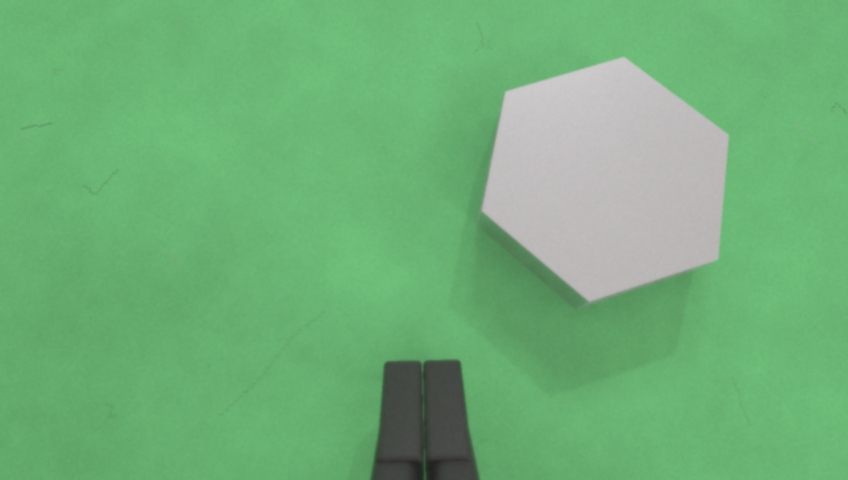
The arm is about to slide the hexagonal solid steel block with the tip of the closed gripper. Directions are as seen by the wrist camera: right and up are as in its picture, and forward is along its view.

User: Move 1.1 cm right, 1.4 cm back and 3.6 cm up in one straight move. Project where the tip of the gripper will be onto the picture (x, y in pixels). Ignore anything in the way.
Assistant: (475, 226)

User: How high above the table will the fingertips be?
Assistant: 3.0 cm

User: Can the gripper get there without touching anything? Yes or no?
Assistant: Yes

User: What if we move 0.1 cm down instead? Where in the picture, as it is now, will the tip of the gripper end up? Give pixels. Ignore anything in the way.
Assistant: (422, 382)

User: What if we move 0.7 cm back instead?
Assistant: (422, 385)
